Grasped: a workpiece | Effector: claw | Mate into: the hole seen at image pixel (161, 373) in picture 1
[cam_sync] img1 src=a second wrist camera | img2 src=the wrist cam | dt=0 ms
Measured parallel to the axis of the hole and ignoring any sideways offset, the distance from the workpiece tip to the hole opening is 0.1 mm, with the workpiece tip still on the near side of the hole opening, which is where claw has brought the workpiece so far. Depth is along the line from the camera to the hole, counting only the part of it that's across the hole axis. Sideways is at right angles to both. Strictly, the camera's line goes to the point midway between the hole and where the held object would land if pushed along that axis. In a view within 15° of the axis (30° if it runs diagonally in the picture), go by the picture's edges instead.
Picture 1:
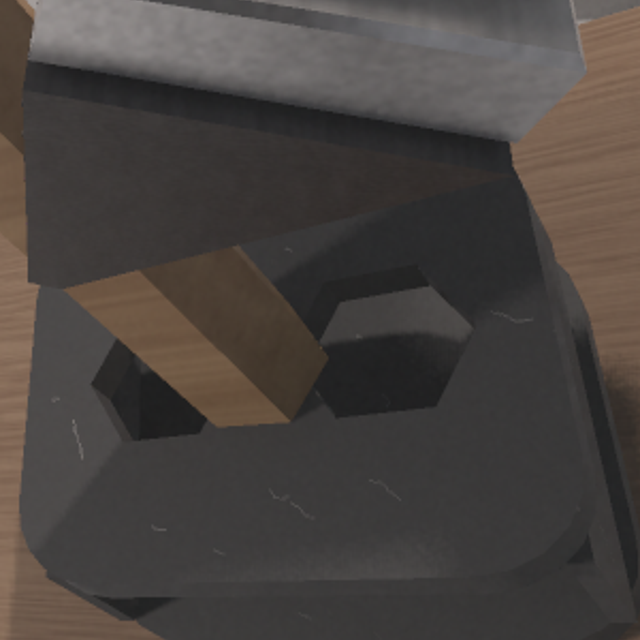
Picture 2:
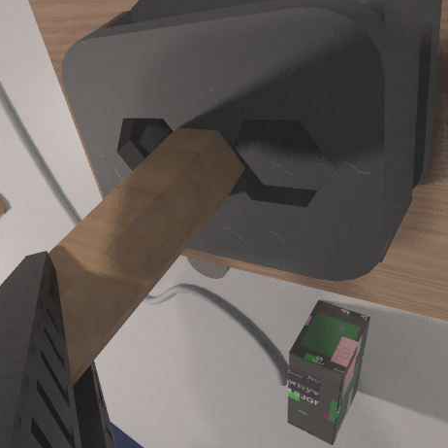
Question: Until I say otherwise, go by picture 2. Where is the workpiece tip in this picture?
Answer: (203,162)
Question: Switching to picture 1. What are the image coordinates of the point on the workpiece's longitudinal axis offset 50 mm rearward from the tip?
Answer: (93,202)
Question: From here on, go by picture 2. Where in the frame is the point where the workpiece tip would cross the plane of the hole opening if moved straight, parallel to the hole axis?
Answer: (203,162)
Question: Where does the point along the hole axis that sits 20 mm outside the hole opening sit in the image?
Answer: (111,195)
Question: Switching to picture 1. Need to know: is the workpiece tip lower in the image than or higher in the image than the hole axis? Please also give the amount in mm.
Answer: Higher, 11 mm
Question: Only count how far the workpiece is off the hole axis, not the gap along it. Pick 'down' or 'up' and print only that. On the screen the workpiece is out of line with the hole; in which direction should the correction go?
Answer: down
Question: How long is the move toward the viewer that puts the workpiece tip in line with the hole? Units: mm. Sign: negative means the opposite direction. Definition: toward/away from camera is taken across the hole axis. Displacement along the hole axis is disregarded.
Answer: -11
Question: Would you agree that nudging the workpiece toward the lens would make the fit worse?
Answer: Yes
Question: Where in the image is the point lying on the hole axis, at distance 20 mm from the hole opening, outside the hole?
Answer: (101,319)
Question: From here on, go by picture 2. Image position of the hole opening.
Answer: (152,154)
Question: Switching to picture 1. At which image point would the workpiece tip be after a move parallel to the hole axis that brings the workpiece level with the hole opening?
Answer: (254,365)
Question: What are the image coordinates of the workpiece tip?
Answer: (253,365)
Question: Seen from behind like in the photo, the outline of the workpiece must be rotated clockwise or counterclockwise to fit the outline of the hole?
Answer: counterclockwise
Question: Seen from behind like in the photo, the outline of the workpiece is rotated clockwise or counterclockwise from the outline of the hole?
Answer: clockwise
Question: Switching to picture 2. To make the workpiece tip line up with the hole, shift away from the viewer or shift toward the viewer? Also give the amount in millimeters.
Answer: Away, 11 mm
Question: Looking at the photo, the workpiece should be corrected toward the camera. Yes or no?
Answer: No
